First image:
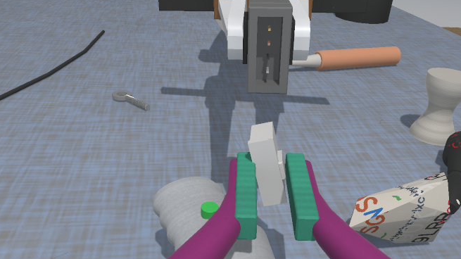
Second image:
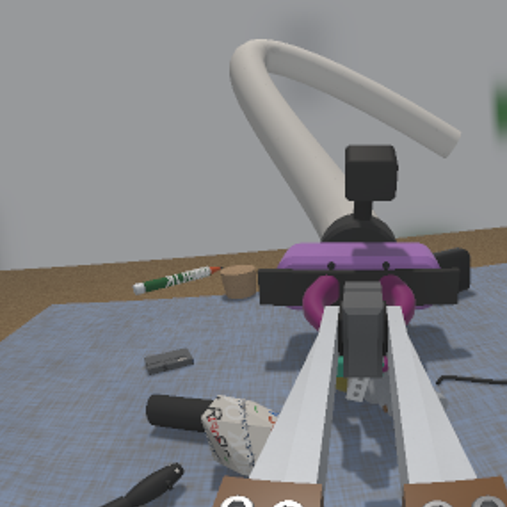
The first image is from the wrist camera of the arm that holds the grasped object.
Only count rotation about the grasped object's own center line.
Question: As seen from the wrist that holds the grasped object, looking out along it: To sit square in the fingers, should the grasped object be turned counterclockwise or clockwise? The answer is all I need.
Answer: Clockwise
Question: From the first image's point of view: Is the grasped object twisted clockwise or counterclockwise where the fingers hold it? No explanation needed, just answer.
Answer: Counterclockwise
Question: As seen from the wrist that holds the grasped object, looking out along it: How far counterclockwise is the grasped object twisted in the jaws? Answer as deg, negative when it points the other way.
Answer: 14
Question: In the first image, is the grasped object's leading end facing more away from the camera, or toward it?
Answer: Away
